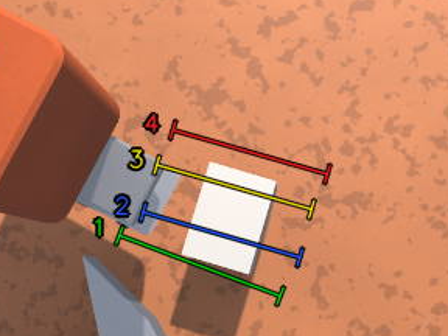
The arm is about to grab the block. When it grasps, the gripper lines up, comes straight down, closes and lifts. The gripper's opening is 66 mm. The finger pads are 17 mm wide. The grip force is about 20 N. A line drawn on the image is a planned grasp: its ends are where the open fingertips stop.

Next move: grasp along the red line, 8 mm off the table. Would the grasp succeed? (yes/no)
no
